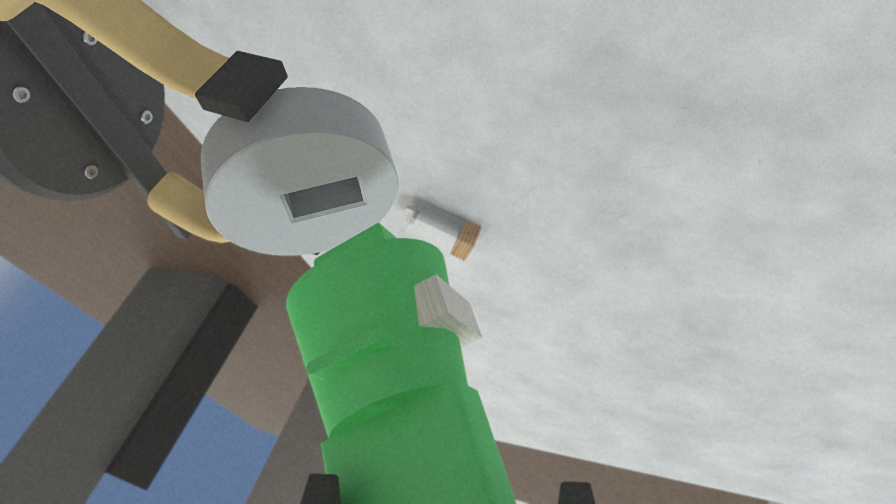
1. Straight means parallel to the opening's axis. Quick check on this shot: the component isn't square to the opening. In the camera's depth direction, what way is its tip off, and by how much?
Away from the camera, 2°
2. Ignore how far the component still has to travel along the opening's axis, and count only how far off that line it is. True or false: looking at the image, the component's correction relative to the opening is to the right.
False
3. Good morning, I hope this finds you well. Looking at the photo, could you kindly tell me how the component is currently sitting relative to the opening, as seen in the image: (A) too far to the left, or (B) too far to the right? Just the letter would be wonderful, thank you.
B
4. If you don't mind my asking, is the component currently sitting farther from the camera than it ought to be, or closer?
closer
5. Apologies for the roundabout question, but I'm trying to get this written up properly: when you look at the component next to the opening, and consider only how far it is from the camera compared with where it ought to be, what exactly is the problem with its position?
It's too close to the camera
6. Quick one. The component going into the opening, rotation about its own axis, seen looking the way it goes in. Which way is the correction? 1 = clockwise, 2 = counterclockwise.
1
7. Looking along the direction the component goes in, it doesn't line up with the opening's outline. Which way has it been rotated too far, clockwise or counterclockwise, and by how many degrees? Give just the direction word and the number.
counterclockwise 25
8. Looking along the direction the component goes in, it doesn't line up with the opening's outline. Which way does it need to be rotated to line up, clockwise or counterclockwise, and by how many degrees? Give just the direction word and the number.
clockwise 25
